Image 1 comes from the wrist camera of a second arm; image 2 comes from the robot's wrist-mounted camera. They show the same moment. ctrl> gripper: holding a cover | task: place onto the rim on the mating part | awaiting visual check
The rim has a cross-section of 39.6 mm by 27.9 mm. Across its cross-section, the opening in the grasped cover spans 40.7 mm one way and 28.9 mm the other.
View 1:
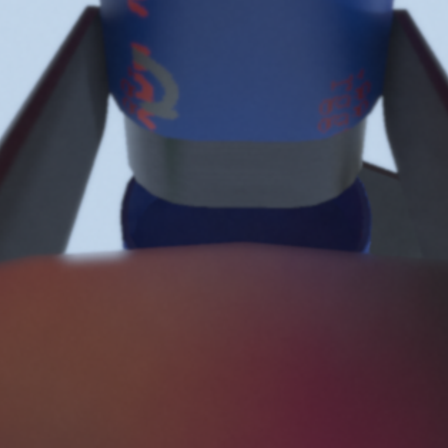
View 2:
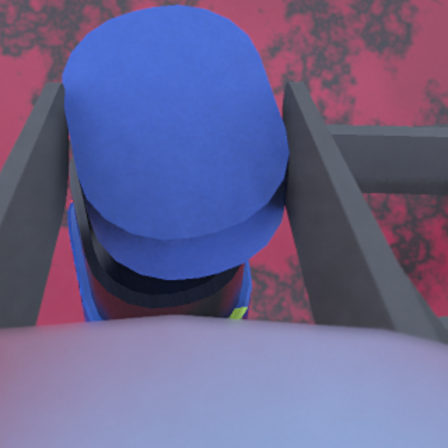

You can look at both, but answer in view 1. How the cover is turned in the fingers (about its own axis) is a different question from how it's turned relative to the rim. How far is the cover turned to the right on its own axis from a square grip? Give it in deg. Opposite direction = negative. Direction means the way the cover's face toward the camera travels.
-12
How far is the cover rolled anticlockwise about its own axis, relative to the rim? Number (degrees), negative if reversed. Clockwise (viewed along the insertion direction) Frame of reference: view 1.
-1
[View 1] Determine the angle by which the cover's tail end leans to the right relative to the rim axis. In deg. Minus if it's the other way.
-1
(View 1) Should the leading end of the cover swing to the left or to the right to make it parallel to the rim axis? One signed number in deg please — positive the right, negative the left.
-1
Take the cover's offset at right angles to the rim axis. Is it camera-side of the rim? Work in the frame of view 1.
Yes.
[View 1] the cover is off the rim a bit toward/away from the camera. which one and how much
toward, 3.7 mm
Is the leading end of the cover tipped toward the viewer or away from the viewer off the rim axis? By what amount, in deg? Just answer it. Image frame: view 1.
3° toward
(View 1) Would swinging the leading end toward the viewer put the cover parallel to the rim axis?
no
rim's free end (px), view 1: (244, 142)
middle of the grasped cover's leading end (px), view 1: (245, 209)
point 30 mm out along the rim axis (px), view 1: (243, 253)
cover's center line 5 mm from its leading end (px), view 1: (245, 226)
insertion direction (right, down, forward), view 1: [0.00, -0.77, -0.64]
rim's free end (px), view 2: (156, 202)
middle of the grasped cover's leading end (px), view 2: (177, 158)
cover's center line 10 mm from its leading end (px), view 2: (173, 123)
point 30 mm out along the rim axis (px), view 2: (152, 101)
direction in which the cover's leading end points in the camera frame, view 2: [0.06, 0.59, 0.80]
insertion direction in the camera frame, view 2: [0.00, 0.59, 0.81]
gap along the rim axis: 13.0 mm
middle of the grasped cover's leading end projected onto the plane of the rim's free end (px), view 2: (177, 199)
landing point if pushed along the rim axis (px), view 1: (246, 158)
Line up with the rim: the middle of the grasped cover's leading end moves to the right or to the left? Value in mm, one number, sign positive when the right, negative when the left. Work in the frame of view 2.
-3.6
